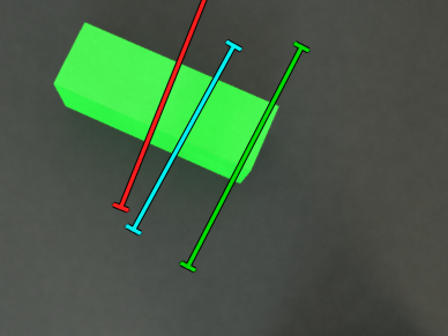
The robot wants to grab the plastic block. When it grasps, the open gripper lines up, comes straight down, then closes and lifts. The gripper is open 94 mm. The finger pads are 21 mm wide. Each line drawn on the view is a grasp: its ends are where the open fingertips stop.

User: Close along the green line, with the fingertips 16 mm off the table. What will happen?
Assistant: It's held firmly, and lifts cleanly.
